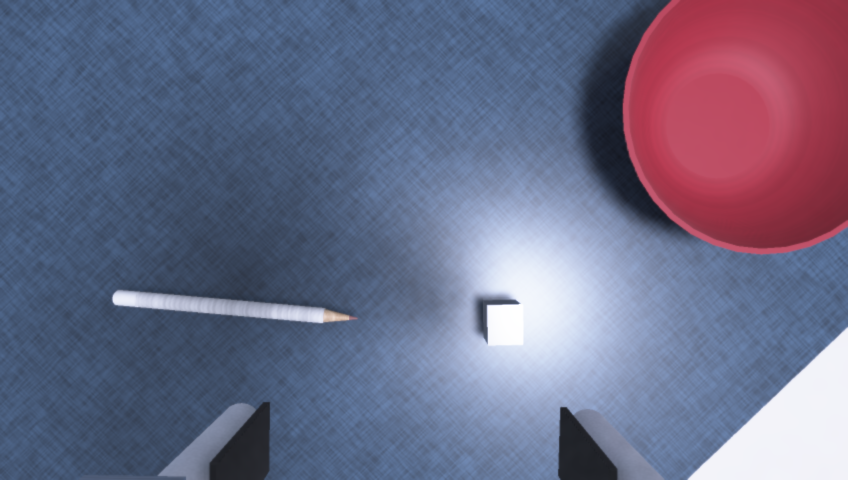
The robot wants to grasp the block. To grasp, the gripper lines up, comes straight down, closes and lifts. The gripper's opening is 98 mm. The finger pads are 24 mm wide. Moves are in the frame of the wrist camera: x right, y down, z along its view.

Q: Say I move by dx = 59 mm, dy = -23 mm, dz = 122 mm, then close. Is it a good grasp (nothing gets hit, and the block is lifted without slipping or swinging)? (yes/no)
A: yes

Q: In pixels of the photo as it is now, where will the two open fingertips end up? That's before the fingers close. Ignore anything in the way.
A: [436, 311] and [596, 314]

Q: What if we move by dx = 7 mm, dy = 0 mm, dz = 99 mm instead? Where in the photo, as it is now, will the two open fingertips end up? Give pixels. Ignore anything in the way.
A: [342, 359] and [517, 362]

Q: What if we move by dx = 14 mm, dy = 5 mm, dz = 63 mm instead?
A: [345, 389] and [549, 393]

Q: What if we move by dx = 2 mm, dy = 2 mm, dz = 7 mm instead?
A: [281, 432] and [556, 436]

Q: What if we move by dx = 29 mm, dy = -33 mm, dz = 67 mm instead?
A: [377, 308] and [577, 312]
